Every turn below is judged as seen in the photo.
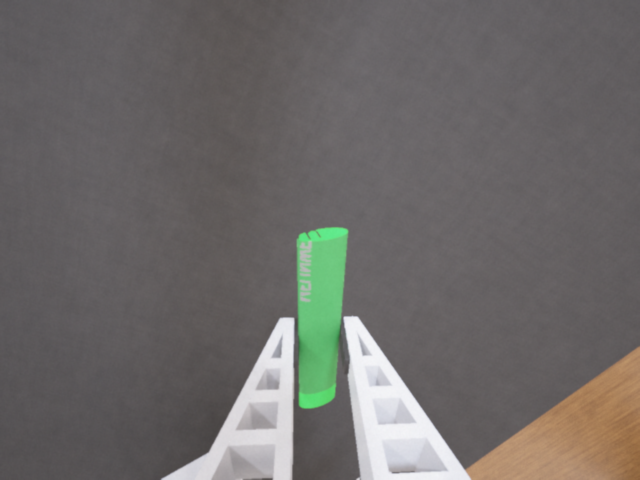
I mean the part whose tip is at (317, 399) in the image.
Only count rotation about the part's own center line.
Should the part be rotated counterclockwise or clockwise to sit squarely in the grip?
clockwise
